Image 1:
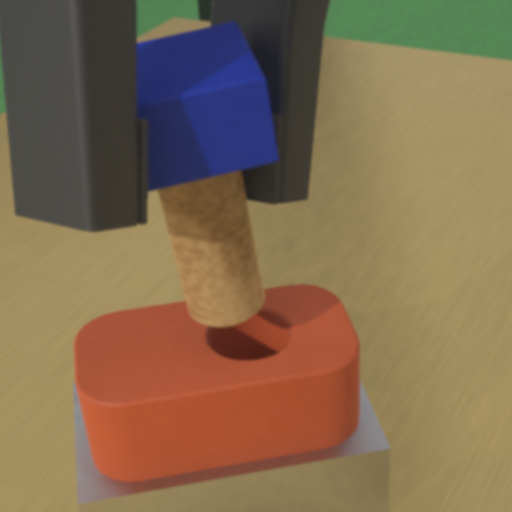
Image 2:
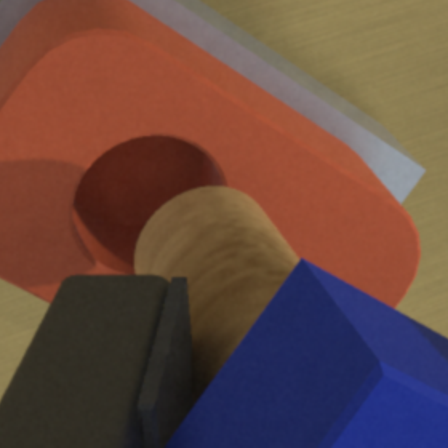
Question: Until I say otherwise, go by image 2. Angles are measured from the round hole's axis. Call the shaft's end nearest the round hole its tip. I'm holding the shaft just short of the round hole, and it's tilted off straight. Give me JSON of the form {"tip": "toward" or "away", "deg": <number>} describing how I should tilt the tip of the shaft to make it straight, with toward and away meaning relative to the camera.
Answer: {"tip": "away", "deg": 4}

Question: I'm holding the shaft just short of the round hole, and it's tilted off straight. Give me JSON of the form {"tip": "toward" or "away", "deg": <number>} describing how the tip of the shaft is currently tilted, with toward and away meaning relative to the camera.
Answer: {"tip": "toward", "deg": 4}

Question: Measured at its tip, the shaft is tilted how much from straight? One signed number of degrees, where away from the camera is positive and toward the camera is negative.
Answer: -4°

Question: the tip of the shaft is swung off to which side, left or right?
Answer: left

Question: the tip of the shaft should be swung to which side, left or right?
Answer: right

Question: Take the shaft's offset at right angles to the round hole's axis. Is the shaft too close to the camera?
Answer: No.

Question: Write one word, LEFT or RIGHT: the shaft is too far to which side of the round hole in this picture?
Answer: RIGHT

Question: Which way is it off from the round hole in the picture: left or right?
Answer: Right

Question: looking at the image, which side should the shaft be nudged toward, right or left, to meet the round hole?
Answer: left
